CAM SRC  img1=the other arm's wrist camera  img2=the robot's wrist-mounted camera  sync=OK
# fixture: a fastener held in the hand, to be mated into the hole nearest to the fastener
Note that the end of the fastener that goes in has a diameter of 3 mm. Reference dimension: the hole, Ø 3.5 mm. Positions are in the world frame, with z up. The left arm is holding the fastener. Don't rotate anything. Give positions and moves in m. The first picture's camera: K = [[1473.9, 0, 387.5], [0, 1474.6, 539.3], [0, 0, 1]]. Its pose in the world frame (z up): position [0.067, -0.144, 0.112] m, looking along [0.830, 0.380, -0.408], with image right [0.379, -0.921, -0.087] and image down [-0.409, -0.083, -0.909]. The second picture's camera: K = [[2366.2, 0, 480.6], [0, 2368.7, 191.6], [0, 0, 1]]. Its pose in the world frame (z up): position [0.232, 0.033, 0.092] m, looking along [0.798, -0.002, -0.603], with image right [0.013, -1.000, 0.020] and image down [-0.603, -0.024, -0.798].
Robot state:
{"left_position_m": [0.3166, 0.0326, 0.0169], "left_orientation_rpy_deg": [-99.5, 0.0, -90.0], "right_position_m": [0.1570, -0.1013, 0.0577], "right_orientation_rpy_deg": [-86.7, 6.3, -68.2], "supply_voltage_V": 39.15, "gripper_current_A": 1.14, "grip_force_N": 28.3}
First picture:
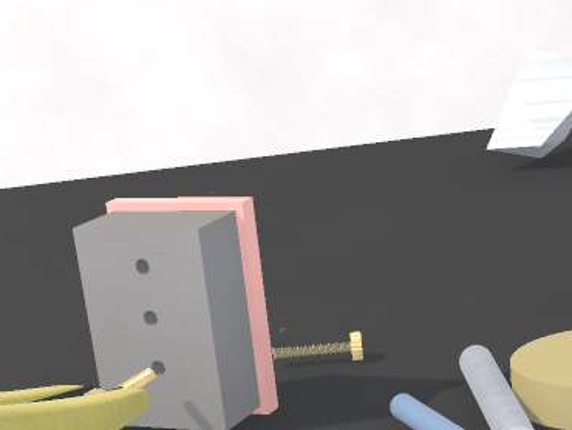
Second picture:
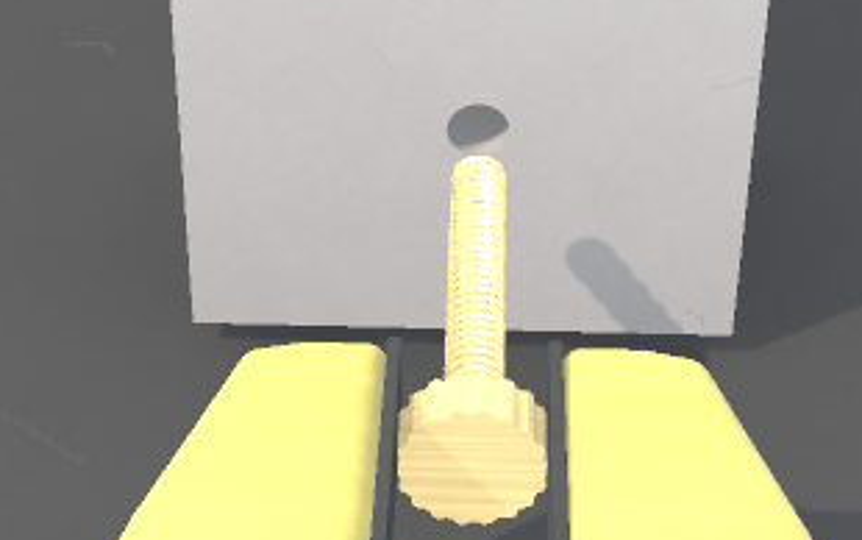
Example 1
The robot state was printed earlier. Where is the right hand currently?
[0.1570, -0.1013, 0.0577]

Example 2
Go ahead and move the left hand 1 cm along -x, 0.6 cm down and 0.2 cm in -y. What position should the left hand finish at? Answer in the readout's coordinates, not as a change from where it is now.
[0.3066, 0.0306, 0.0109]

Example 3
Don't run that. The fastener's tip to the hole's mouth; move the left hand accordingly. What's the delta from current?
[0.0040, 0.0001, 0.0001]
